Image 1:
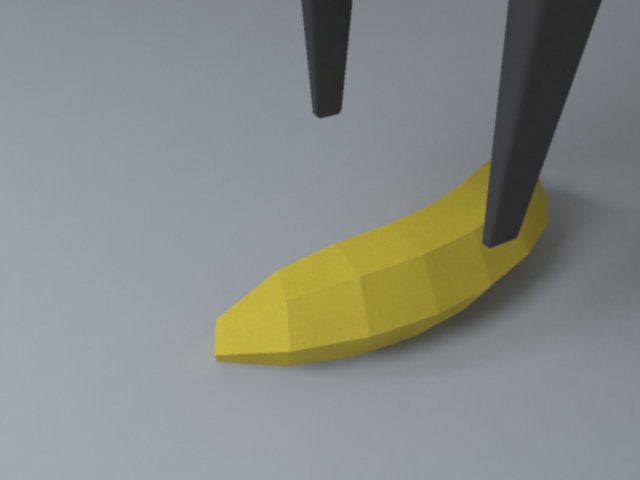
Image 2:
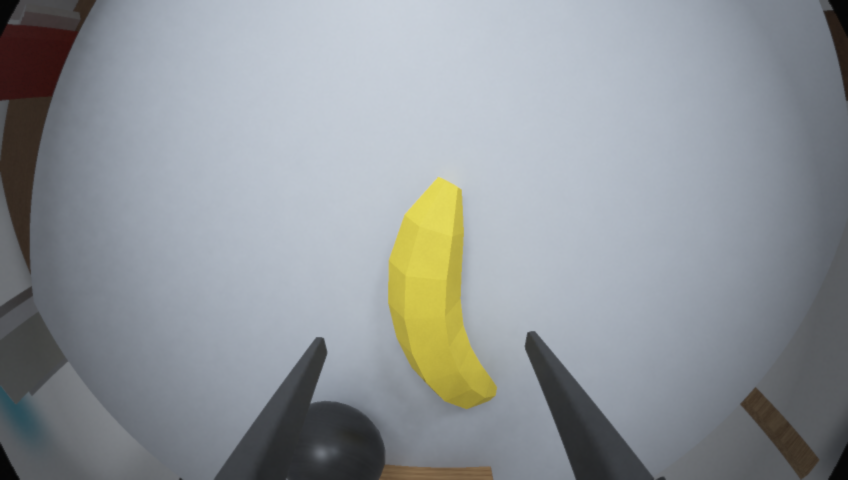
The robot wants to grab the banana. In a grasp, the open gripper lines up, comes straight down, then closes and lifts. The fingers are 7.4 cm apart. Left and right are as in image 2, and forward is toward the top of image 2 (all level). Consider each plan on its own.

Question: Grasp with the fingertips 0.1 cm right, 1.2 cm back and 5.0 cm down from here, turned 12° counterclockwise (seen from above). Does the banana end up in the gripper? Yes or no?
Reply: Yes

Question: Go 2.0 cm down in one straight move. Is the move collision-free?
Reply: Yes

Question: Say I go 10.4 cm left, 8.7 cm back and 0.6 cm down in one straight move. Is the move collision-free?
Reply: No.
